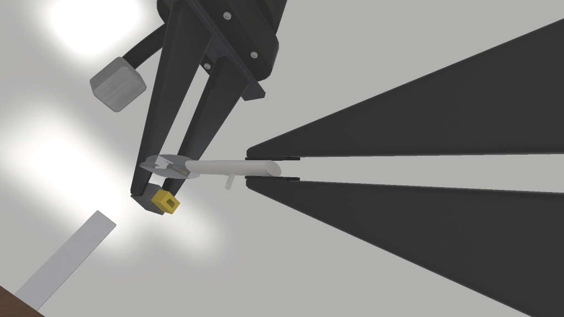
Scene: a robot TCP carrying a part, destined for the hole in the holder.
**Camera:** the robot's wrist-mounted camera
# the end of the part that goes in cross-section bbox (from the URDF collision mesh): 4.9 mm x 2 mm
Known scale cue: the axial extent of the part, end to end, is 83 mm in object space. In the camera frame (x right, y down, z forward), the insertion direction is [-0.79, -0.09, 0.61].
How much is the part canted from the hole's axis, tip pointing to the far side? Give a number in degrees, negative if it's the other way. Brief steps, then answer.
If it were straight, the part would be seen about 33° from end-on
It's seen about 27° from end-on
Its rear end leans 33 - 27 = 6° to the near side, so its tip points to the far side
Answer: 6

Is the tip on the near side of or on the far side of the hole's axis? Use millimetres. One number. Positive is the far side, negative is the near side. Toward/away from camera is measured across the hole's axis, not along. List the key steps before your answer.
Tip at [144, 166], hole at [171, 203]
Gap along the axis ≈ 1.4 mm
Pushed straight in, it lands at [142, 166]
Its miss has a component of 37.6 px to the near side
Scale that way ≈ 1.76 px/mm
Offset = 37.6 / 1.76 = 21.4 mm
Answer: -21.4

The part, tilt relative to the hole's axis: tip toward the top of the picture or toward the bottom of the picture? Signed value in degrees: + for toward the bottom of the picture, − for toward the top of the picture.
4
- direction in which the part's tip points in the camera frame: [-0.74, 0.01, 0.67]
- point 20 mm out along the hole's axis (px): [196, 210]
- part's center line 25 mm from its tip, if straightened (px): [177, 172]
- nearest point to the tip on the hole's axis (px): [172, 203]
